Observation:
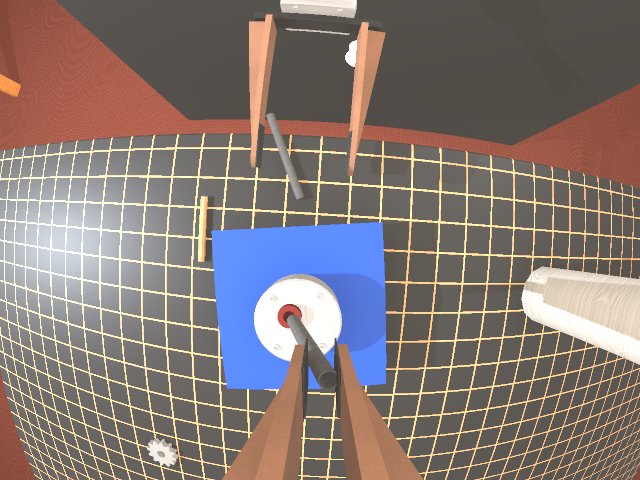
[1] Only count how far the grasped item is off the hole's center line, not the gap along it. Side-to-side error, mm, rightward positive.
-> 5.7 mm
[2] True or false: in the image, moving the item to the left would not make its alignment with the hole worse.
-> True
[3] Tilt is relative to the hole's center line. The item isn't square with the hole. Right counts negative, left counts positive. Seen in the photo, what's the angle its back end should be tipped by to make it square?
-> 13°
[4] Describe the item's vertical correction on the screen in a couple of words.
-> Move it down
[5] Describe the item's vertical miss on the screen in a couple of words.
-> Too far up
